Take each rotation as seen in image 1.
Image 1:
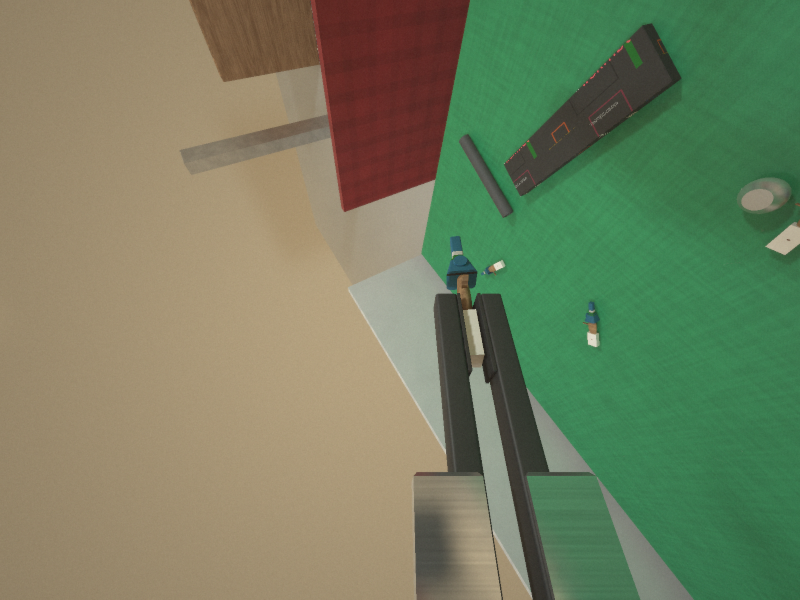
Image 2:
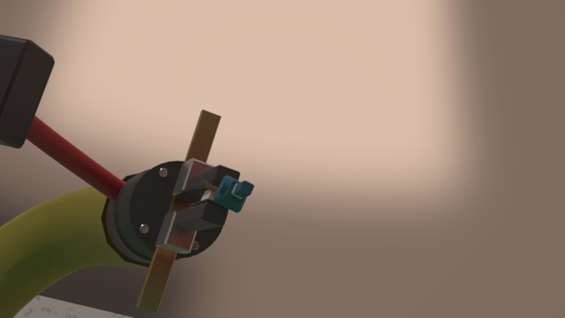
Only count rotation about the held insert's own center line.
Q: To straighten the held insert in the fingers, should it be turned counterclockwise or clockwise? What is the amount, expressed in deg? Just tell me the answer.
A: 7.5 degrees clockwise
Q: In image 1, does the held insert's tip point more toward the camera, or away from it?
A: away
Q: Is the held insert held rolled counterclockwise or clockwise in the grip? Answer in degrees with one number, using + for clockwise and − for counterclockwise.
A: -7.5
